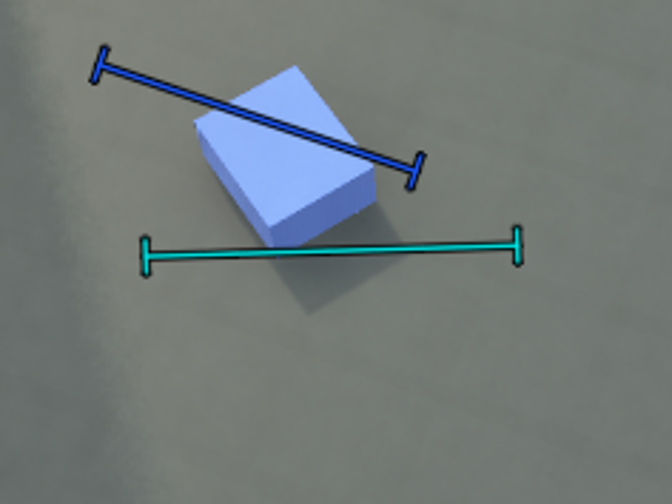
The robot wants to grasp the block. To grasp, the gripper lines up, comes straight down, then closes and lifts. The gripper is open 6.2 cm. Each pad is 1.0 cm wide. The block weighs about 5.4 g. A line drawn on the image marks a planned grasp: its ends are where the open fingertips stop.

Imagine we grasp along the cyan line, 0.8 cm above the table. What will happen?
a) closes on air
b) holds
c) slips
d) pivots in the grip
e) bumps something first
c
